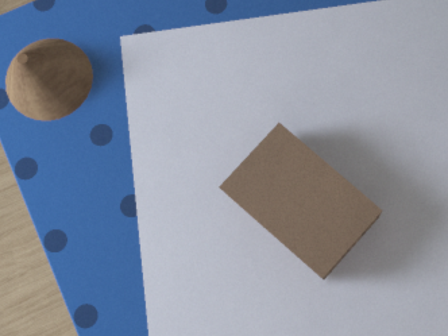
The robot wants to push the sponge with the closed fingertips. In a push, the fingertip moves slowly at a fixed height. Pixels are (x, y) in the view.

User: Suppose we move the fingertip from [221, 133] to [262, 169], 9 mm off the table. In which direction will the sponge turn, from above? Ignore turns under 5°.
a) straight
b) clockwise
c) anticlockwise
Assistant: a
